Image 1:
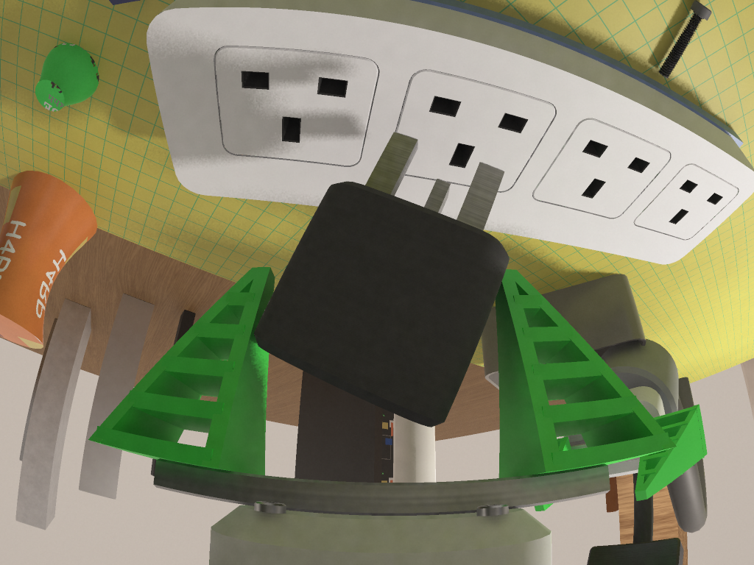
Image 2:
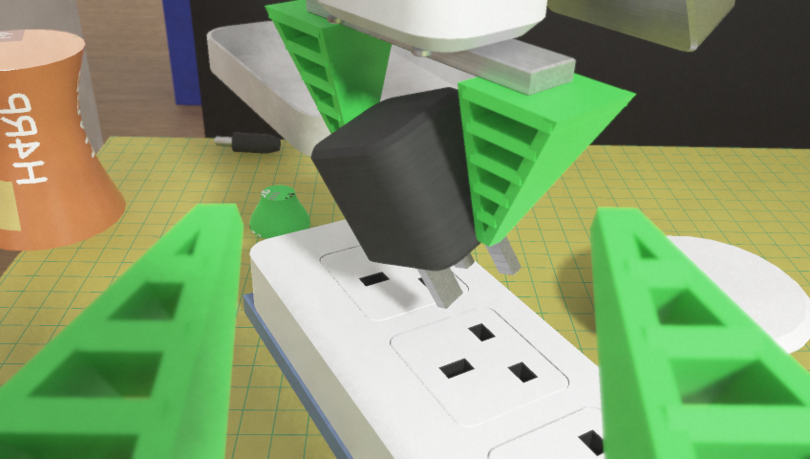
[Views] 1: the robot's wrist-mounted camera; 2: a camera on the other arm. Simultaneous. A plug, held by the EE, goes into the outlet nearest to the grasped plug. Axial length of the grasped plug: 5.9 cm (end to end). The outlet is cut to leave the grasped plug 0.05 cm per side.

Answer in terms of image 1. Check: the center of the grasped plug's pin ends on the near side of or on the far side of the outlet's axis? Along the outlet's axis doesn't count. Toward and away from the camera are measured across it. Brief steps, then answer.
Image 1: leading end at (445, 173), outlet at (469, 138)
Image 2: leading end at (467, 286), outlet at (476, 360)
Let g be the gap along the axis, d the offset away from image 1's camera, and s the offset to the right in image 1
s ≈ -8.7 mm
In image 1 it looks 7.6 mm out along the axis: 0.63 g + 0.78 d + 0.04 s = 7.6
In image 2 it looks 22.2 mm out along the axis: 0.76 g - 0.59 d - 0.26 s = 22.2
Solving: g = 21.0 mm, d = -6.8 mm
Answer: Near side
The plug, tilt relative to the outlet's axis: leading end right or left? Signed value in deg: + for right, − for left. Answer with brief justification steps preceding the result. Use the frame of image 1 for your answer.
Leading end at (445, 173)
50 mm back along its center line: (365, 350)
If it were straight, that would be at (465, 355)
The difference has a component of 108.2 px left
At about 4.67 px/mm, that's 108.2 / 4.67 = 23.2 mm
Its tail end leans asin(23.2 / 50) = 28° that way, so its leading end points right
Answer: 28
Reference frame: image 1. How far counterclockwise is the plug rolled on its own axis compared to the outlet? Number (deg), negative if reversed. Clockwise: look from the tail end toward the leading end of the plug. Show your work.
Across its leading end, its midline runs from (396, 155) to (495, 192)
Matched to the outlet, that would run from (396, 150) to (492, 197)
So it's rolled about 11° counterclockwise
Answer: 11
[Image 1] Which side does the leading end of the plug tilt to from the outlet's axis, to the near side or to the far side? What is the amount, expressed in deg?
10° to the near side
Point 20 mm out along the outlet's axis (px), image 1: (479, 182)
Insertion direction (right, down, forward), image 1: [0.02, -0.85, 0.52]
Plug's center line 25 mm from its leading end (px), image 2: (432, 219)
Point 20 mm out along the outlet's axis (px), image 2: (482, 309)
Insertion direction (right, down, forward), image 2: [-0.03, 0.86, 0.51]
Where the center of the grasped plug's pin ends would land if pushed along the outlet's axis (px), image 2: (462, 339)
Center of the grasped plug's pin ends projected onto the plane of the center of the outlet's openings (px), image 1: (438, 126)
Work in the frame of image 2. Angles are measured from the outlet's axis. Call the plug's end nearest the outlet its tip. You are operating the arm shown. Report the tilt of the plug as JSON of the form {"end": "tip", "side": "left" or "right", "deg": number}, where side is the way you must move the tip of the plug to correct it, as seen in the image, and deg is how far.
{"end": "tip", "side": "left", "deg": 29}
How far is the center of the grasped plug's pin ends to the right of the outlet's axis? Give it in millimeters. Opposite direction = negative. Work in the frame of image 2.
-5.1
